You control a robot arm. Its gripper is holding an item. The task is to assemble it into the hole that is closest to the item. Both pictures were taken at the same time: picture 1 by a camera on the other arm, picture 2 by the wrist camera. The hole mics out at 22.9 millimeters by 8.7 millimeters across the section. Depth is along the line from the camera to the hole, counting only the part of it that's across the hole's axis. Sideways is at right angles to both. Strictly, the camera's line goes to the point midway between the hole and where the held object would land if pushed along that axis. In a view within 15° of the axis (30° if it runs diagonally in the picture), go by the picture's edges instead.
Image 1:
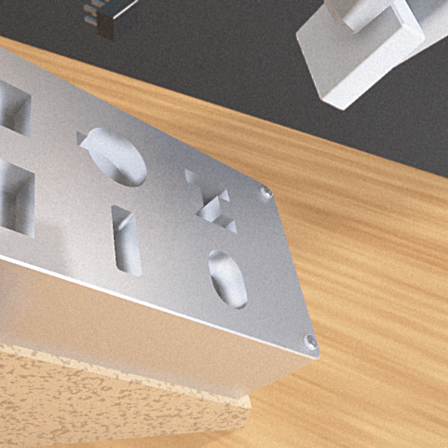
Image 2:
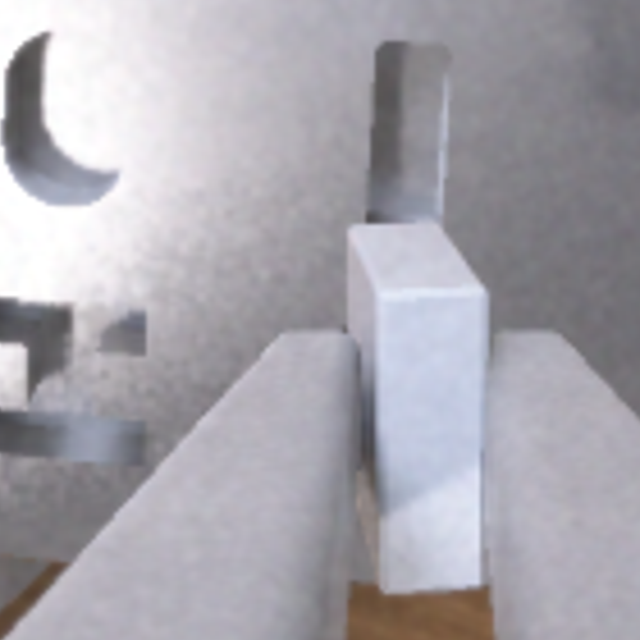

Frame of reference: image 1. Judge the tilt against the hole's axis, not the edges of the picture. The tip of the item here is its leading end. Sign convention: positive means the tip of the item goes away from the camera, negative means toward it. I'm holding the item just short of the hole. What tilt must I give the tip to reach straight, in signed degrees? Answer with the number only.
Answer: -5
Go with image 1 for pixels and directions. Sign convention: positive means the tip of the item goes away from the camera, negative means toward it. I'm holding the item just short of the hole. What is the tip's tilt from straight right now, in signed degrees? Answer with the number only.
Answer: 5
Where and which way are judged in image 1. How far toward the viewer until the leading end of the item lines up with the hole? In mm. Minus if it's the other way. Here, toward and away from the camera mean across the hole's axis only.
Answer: 4.7
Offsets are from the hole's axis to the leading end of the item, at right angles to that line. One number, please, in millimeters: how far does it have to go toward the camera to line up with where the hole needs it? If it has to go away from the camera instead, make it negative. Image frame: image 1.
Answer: +4.7 mm
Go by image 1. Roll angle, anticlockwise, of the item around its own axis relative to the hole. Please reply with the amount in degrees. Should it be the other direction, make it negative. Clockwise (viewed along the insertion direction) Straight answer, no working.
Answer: 3
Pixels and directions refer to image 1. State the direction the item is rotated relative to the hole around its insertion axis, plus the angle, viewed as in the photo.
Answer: counterclockwise, 3°
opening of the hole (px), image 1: (126, 239)
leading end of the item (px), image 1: (317, 71)
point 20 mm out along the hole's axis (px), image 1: (172, 198)
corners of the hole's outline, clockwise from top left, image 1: (110, 203), (134, 213), (142, 278), (116, 269)
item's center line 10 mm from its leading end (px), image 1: (353, 36)
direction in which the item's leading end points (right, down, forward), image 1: [-0.52, 0.50, 0.69]
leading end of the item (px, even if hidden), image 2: (394, 357)
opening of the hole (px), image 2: (408, 140)
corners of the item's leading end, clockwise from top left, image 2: (353, 229), (434, 227), (434, 477), (356, 481)
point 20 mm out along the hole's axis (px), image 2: (416, 180)
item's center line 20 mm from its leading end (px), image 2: (432, 445)
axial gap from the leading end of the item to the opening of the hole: 66.0 mm
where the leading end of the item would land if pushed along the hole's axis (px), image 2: (377, 167)
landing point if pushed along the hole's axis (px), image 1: (134, 234)
